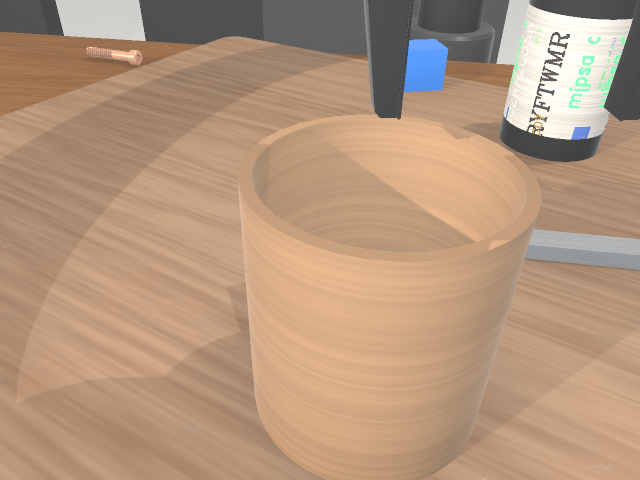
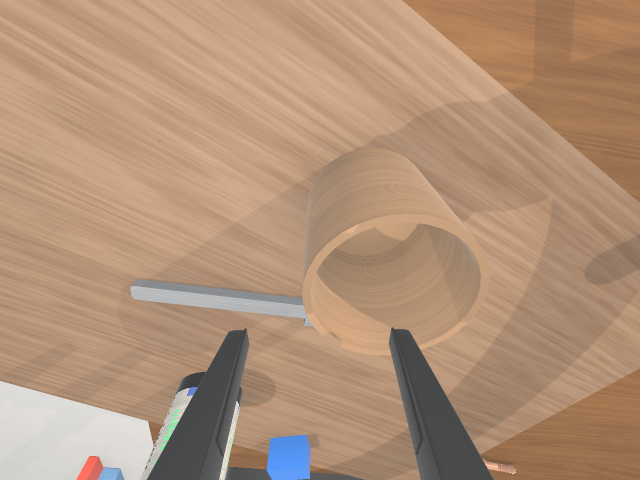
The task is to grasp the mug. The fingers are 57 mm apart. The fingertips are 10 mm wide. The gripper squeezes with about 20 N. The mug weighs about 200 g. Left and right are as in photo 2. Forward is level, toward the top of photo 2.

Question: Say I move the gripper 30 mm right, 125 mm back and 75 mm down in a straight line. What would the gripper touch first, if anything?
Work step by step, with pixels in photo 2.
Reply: Path of the gripper's tip: (319, 335) to (354, 367)
Height above the table: 96 mm to 21 mm
After 25 mm, a finger hits the mug at (389, 349).
Answer: The mug
